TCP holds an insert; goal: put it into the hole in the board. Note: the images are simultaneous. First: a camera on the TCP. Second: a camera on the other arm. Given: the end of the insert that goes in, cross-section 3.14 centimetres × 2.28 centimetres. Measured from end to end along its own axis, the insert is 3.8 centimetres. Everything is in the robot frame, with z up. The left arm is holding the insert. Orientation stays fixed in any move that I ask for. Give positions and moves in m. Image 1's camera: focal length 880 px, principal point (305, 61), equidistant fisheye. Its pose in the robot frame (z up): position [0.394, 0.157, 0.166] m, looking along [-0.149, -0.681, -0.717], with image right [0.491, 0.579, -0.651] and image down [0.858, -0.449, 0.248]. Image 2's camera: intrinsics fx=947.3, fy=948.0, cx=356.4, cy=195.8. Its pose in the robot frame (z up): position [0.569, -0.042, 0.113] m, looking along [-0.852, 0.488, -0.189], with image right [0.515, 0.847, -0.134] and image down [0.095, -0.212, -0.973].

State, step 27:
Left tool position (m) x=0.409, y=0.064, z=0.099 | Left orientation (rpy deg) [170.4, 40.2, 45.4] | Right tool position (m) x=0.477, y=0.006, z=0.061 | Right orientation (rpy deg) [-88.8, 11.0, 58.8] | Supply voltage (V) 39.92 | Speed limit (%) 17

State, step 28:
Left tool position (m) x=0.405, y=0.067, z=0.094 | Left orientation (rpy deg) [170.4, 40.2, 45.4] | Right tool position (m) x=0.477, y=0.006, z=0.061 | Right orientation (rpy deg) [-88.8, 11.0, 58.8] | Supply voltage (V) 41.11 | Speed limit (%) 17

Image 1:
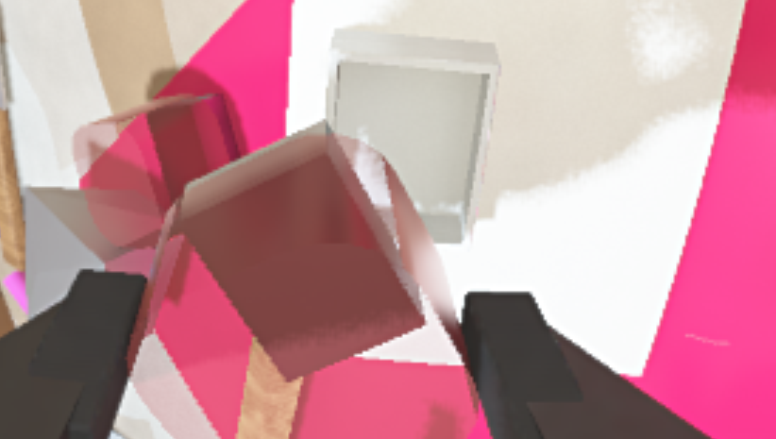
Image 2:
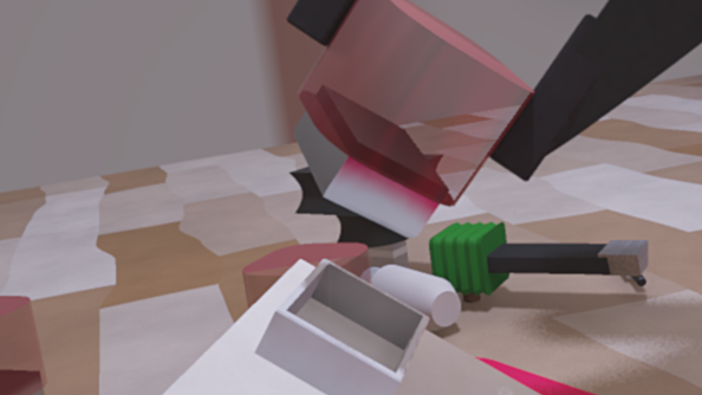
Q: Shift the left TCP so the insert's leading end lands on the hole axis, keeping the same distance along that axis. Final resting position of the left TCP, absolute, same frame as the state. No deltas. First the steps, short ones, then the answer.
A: Now at x=0.405, y=0.067, z=0.094
Move by x=0.008, y=0.009, z=-0.008
x: 0.405 + 0.008 = 0.413
y: 0.067 + 0.009 = 0.076
z: 0.094 - 0.008 = 0.086
Answer: x=0.413, y=0.076, z=0.086
